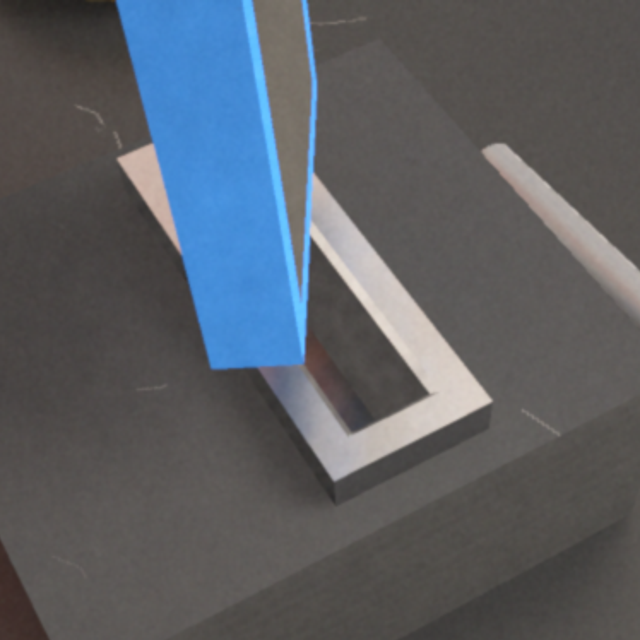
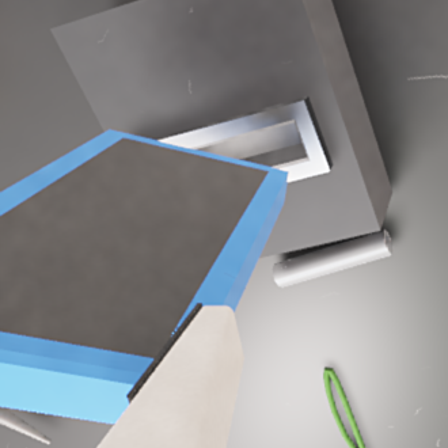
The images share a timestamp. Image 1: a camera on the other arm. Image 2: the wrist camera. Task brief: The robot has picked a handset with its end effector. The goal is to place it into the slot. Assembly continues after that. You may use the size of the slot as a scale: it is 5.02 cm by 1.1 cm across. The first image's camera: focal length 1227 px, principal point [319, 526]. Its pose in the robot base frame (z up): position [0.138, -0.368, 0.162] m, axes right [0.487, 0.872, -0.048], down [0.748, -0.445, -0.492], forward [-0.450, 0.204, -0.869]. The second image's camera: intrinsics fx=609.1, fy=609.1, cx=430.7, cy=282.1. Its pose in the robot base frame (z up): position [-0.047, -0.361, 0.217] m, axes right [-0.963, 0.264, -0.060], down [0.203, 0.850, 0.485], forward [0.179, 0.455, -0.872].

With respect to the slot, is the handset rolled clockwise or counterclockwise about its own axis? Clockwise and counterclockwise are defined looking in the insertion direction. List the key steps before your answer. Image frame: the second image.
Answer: Across its tip, its midline runs from [115, 146] to [282, 185]
Matched to the slot, that would run from [125, 188] to [277, 144]
So it's rolled about 30° clockwise
So: clockwise

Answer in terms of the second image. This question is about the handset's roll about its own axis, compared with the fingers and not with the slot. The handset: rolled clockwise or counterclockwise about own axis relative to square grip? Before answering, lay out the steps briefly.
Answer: Across its tip, its midline runs from [115, 146] to [282, 185]
Square in the fingers, that would run from [118, 171] to [282, 162]
So it's rolled about 17° clockwise
So: clockwise

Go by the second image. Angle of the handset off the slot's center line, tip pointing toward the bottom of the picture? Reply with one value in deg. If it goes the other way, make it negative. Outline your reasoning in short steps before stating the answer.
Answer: Tip at [201, 166]
50 mm back along its center line: [136, 234]
If it were straight, that would be at [110, 240]
The difference has a component of 6.7 px toward the top of the picture
At about 4.38 px/mm, that's 6.7 / 4.38 = 1.5 mm
Its back end leans asin(1.5 / 50) = 2° that way, so its tip points toward the bottom of the picture
So: 2

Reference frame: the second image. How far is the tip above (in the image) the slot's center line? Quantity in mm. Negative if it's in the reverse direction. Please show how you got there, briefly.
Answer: Tip at [201, 166], slot at [224, 161]
Gap along the axis ≈ 11.8 mm
Pushed straight in, it lands at [216, 154]
Its miss has a component of 7.1 px toward the top of the picture
Scale that way ≈ 3.24 px/mm
Offset = 7.1 / 3.24 = 2.2 mm
So: 2.2

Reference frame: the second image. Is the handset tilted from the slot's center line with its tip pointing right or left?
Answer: left

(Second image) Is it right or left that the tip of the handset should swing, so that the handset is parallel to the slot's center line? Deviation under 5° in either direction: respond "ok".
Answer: right

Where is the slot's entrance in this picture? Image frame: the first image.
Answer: [291, 271]

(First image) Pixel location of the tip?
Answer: [270, 222]

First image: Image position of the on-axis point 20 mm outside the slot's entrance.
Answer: [279, 154]

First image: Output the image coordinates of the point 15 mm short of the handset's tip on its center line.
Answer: [251, 115]

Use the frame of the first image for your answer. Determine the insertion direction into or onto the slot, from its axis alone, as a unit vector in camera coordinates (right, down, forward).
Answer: [0.05, 0.49, 0.87]

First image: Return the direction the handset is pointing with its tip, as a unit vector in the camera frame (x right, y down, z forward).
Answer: [0.11, 0.58, 0.81]

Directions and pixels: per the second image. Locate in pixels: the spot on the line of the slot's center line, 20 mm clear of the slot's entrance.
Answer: [198, 183]

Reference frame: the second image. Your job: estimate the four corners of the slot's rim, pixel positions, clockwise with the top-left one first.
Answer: [143, 163], [293, 123], [306, 158], [160, 196]

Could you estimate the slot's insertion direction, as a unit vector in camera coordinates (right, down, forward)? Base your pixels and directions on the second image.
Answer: [0.06, -0.49, 0.87]

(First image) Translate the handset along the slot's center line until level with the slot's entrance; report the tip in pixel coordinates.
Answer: [278, 287]
